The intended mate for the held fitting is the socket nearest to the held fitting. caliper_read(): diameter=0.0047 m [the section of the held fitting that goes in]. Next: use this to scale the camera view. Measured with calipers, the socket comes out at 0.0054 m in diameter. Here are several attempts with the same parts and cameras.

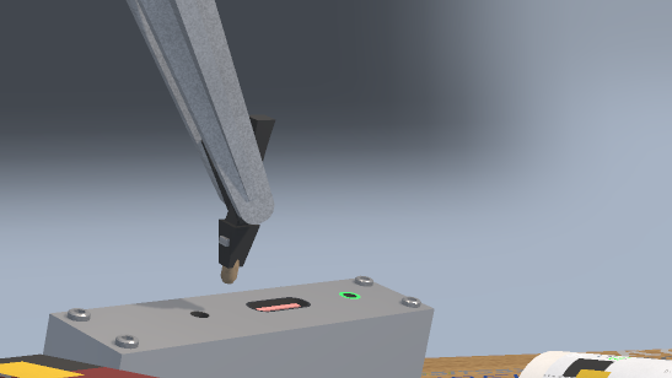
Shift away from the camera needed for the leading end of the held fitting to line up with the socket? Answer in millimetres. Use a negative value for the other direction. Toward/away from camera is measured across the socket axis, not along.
-2.0
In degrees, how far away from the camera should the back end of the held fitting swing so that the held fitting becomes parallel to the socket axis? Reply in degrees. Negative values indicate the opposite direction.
+3
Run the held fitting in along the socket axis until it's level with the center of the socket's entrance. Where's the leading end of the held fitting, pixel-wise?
[221, 315]

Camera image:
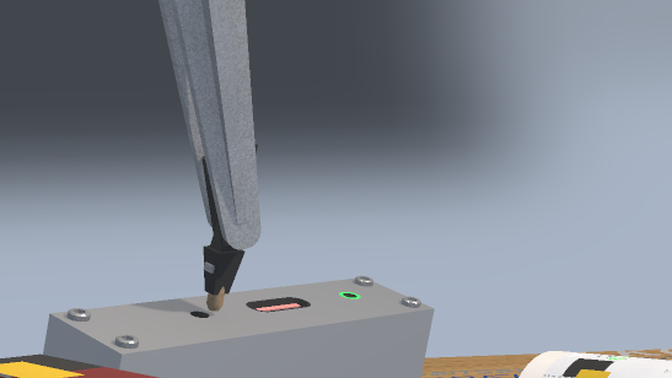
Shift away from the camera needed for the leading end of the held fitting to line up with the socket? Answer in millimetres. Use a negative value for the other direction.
-1.1
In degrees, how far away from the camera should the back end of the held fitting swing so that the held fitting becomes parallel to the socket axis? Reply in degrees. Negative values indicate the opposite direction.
0
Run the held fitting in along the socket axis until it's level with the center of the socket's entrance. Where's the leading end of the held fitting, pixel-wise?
[212, 315]

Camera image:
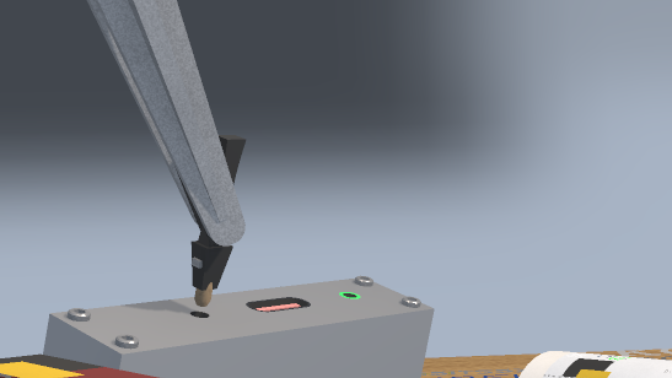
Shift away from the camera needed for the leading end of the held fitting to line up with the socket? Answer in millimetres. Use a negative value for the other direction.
0.0
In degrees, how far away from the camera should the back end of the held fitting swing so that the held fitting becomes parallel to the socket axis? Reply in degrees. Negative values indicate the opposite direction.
0
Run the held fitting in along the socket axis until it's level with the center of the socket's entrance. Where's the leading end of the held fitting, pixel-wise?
[199, 314]
